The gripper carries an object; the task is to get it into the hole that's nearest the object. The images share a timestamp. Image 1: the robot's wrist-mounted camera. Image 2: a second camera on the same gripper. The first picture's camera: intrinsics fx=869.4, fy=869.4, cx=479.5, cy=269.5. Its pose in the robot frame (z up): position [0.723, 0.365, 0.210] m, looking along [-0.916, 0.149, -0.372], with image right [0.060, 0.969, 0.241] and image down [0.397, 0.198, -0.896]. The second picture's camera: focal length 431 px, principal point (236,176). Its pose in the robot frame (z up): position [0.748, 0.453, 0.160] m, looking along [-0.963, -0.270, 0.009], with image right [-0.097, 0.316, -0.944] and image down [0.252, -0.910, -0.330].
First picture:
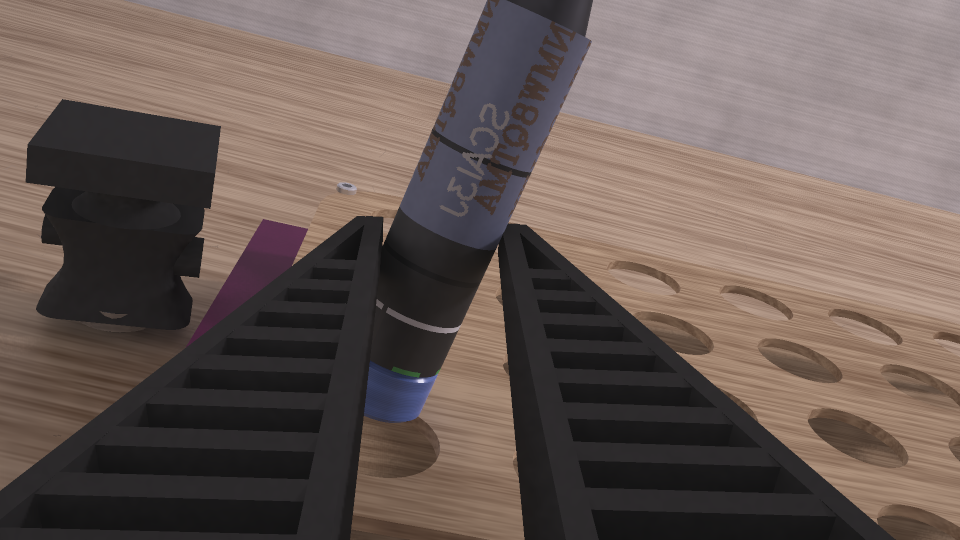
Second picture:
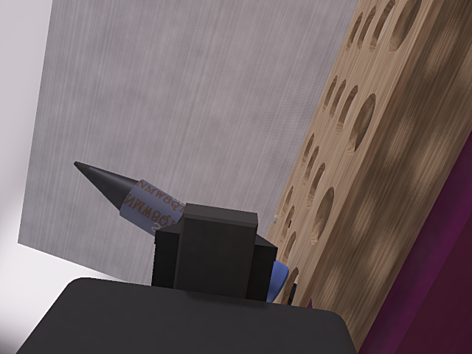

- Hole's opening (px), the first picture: (376,436)
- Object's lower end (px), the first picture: (372,397)
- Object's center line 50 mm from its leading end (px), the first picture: (492,127)
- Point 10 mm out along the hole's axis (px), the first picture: (388,385)
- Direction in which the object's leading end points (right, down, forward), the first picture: [-0.40, 0.88, 0.25]
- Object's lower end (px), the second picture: (279,286)
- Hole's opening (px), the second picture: (288,294)
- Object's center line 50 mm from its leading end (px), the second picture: (170,220)
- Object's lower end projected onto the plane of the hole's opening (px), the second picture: (286,289)
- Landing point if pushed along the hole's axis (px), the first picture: (369,412)
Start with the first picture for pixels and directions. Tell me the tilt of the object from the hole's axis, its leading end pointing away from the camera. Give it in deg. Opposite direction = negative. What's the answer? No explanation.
-6
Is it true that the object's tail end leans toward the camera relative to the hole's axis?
No
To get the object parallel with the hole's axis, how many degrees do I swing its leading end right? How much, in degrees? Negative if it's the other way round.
10
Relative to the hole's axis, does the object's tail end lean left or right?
Right
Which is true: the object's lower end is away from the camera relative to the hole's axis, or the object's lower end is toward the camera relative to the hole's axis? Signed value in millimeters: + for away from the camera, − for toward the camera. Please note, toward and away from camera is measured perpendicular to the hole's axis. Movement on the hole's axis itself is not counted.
6.6
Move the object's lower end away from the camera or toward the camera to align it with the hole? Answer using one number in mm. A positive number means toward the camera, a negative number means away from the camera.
6.6
